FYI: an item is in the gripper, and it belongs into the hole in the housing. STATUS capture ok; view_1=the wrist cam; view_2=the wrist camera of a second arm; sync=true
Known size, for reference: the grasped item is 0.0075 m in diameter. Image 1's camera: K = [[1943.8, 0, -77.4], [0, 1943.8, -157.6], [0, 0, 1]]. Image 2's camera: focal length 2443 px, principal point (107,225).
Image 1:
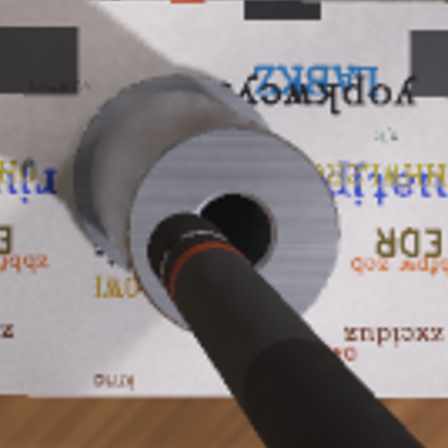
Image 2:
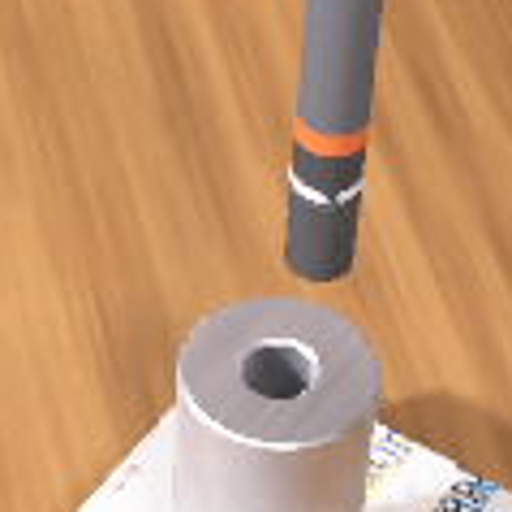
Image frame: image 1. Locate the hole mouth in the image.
(233,233)
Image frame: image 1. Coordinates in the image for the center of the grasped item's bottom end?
(184,249)
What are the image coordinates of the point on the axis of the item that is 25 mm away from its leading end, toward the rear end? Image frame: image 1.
(222,298)
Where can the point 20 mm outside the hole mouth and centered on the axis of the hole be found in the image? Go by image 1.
(267,267)
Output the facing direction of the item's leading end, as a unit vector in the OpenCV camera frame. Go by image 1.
[0.00, 0.04, 1.00]
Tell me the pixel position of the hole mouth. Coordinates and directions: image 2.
(278,368)
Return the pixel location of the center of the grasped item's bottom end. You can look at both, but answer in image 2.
(318,263)
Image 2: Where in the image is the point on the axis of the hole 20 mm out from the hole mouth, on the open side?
(289,237)
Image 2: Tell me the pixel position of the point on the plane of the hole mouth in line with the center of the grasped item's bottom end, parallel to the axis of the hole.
(311,332)
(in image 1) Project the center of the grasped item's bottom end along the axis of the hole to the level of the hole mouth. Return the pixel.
(170,232)
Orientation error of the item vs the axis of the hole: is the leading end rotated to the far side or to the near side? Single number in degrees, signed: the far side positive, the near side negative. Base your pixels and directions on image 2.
0
